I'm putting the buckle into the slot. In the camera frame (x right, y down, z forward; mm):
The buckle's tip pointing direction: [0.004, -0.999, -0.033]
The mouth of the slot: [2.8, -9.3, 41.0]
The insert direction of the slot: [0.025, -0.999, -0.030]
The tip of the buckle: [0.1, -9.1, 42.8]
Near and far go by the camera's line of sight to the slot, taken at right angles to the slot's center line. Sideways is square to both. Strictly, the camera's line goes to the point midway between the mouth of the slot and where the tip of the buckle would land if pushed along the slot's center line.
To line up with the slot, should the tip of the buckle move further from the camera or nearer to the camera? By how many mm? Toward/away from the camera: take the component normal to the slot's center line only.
1.7 mm nearer
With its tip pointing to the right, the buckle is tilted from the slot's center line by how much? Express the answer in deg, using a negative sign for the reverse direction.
-1
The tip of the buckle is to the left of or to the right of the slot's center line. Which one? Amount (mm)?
2.8 mm left
